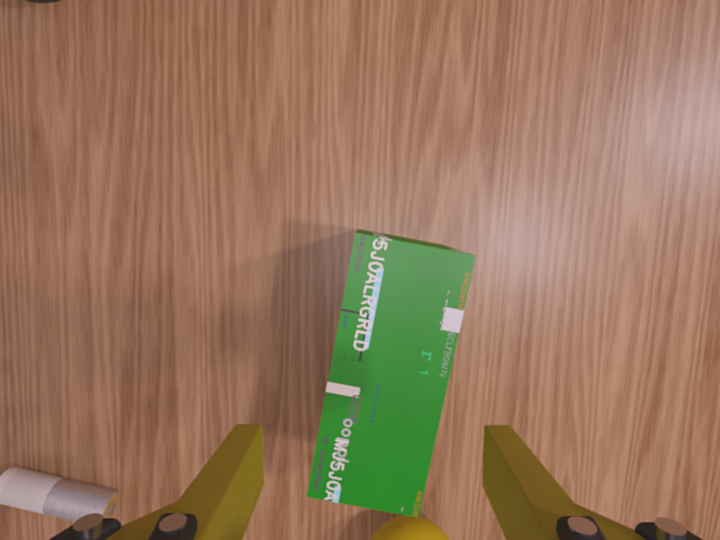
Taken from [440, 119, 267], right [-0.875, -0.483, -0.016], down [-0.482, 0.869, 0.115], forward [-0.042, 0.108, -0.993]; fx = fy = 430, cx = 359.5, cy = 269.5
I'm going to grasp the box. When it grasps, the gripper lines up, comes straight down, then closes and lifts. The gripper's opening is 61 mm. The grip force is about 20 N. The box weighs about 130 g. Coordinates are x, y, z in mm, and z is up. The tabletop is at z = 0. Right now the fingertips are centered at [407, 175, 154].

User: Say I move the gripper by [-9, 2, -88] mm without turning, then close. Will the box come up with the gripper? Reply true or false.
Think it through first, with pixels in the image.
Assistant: Open fingertips: [321, 367] and [448, 367]
Their height above the table: 66 mm
Way in: clear.
The fingers overlap it by 19 mm from their tips.
Width at the pads: 55 mm
Once gripped, the pads press on it about 10° from head-on.
Weight: about 130 g
Center of mass: [384, 351], 1 mm horizontally from the middle of where it's gripped
The pads can hold that.
Answer: true

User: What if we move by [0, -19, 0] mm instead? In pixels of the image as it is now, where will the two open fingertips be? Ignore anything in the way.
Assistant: [295, 396] and [520, 397]

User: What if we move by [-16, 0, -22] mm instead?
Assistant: [320, 440] and [505, 440]
